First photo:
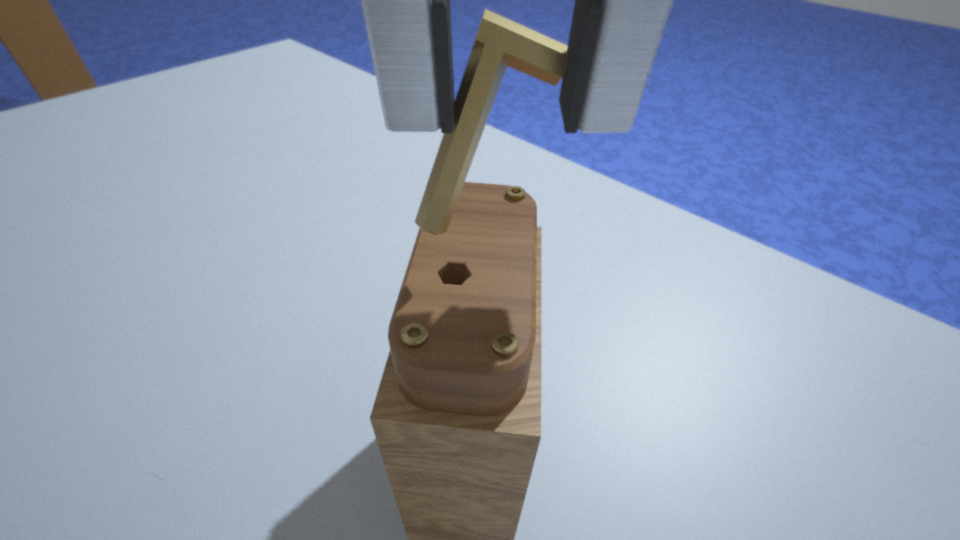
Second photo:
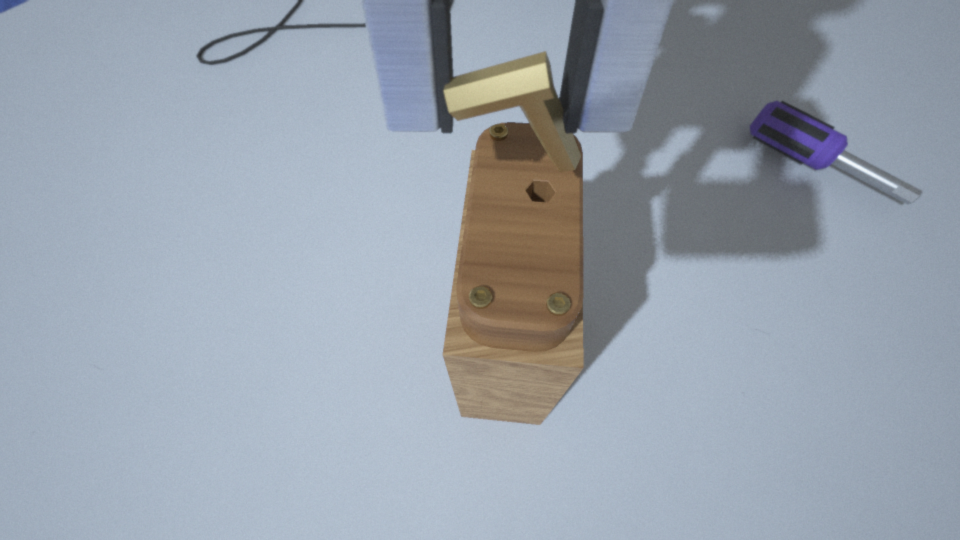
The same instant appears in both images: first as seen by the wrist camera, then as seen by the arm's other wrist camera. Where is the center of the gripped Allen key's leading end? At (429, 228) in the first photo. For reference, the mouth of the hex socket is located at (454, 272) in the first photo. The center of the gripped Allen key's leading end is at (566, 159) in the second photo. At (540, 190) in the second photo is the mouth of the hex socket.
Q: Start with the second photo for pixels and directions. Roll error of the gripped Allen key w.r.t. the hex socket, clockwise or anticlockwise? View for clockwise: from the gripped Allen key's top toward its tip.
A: anticlockwise
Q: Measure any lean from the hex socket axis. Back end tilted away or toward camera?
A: toward
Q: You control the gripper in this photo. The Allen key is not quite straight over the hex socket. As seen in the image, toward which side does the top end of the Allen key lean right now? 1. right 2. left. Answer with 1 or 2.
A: 2
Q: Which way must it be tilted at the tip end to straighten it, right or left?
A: left
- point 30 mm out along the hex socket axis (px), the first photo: (450, 136)
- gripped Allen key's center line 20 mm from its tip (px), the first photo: (466, 123)
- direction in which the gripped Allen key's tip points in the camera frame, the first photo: [-0.35, 0.86, 0.37]
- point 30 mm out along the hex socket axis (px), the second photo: (559, 85)
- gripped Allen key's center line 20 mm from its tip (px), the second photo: (547, 120)
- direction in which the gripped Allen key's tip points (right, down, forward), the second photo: [0.34, 0.10, 0.93]
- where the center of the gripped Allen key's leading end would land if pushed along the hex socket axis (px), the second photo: (558, 191)
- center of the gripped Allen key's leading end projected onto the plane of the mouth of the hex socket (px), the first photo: (433, 271)
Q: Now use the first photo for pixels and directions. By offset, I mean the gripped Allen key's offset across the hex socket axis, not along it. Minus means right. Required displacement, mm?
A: -4.2 mm
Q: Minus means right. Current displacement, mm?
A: 4.2 mm
